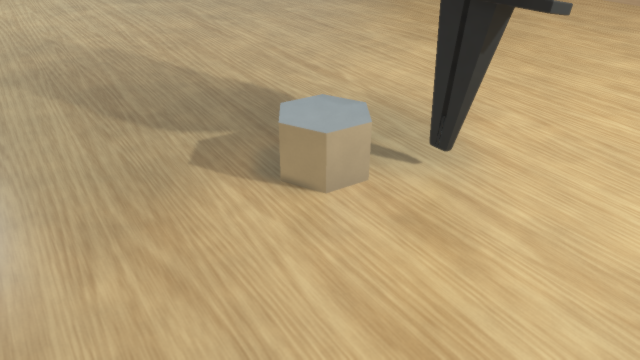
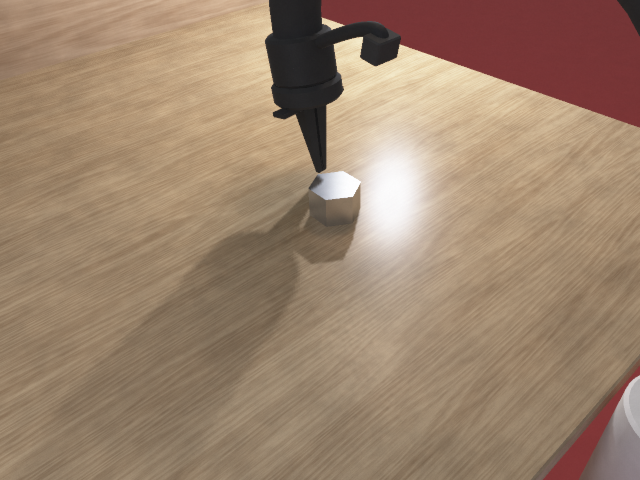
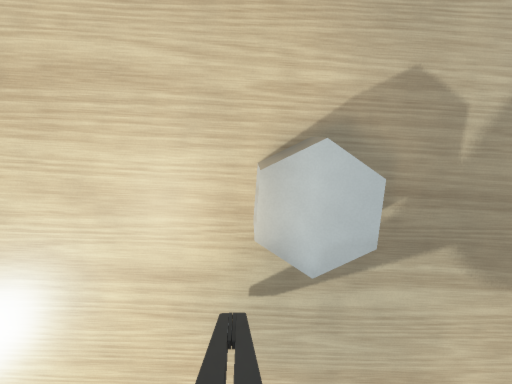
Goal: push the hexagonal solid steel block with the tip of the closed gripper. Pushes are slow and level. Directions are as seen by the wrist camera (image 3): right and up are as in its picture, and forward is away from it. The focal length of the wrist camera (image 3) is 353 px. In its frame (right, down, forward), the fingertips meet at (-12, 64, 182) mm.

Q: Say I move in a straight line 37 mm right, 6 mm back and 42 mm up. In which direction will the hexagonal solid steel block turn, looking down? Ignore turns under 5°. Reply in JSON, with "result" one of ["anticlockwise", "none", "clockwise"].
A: {"result": "anticlockwise"}

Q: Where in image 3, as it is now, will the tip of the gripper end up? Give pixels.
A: (306, 237)
